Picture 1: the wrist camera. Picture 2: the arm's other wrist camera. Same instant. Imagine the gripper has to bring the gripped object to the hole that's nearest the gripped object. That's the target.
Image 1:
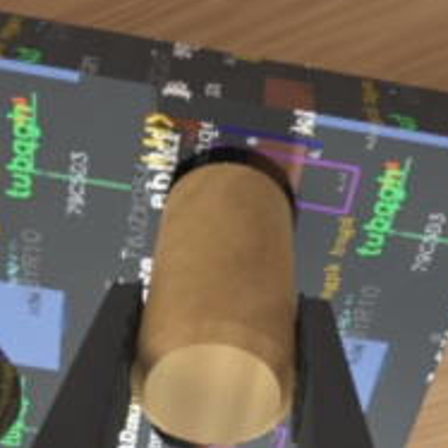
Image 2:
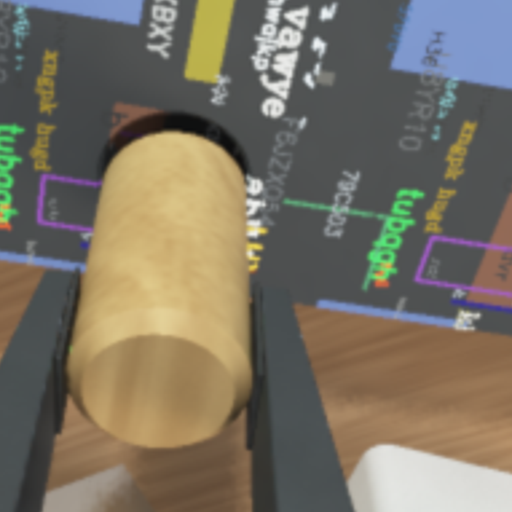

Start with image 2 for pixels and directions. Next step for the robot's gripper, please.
It's lined up and straight, so push it straight in.

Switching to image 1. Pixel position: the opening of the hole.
(229, 206)

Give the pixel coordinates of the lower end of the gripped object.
(227, 214)

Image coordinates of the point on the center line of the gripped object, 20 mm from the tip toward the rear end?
(221, 285)

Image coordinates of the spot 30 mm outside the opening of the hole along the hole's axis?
(219, 317)

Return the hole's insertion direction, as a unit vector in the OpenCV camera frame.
[0.04, -0.57, 0.82]

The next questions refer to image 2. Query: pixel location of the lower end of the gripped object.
(174, 190)

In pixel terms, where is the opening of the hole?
(173, 181)

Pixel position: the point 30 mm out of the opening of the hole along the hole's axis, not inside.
(165, 305)

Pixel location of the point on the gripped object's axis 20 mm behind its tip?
(168, 269)

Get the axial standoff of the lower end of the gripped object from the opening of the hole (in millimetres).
2.5

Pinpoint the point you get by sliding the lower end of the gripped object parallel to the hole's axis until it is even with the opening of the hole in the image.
(175, 181)

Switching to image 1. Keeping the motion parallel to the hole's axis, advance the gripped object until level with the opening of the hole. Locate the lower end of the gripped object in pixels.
(228, 206)
